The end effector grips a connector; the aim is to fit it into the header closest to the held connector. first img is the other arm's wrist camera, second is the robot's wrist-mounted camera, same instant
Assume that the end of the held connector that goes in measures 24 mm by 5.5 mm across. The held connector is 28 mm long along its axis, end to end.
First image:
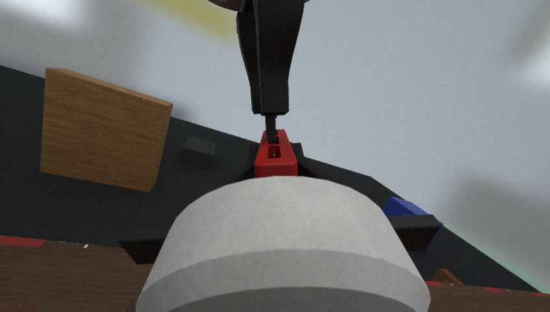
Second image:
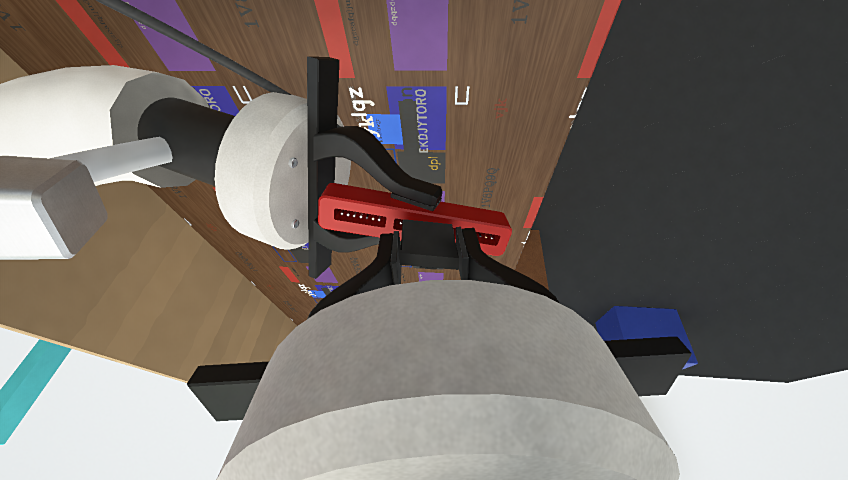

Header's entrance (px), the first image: (273, 140)
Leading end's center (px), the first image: (270, 138)
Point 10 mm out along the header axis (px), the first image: (272, 124)
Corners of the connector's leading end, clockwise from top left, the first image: (266, 135), (273, 135), (276, 141), (267, 142)
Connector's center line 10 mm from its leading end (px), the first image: (270, 122)
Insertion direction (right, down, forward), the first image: [0.05, 0.96, 0.27]
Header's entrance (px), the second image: (418, 227)
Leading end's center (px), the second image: (427, 226)
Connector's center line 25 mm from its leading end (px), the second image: (429, 256)
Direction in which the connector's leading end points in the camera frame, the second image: [-0.03, -0.55, 0.84]
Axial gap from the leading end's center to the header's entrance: 0.4 mm
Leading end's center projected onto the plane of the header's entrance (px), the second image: (427, 225)
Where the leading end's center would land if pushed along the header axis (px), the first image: (270, 139)
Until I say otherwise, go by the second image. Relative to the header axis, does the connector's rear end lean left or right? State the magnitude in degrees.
Right, 1 degree
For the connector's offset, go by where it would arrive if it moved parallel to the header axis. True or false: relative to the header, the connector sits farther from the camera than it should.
False
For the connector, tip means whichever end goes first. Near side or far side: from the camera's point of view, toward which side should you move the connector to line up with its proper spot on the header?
Far side
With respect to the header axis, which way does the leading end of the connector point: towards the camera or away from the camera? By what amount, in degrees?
0 degrees
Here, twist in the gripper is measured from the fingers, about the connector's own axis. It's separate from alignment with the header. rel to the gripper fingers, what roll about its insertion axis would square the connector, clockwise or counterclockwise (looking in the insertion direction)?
counterclockwise
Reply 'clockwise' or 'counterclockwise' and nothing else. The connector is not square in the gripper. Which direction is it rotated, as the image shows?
clockwise
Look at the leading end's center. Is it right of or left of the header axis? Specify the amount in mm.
Right, 4.0 mm
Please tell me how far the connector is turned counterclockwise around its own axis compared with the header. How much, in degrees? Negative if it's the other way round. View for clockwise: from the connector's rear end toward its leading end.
3
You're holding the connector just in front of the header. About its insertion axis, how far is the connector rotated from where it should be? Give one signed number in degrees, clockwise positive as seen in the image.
-3°
